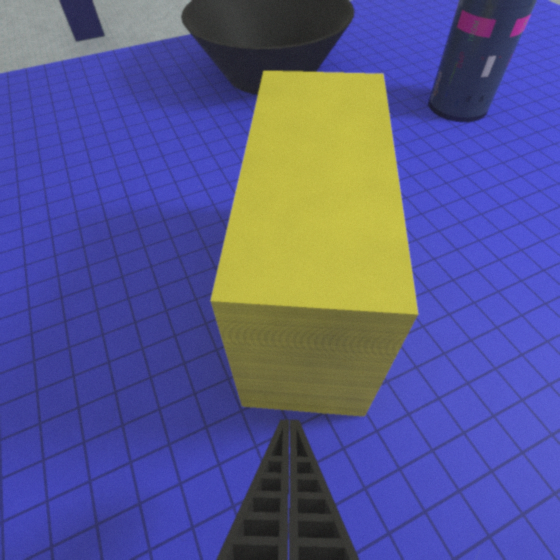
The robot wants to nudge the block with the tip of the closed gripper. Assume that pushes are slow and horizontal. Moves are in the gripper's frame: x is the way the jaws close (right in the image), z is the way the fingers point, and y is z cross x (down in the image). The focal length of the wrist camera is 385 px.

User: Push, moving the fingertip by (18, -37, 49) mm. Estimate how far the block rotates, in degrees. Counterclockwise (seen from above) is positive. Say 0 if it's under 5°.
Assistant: 7
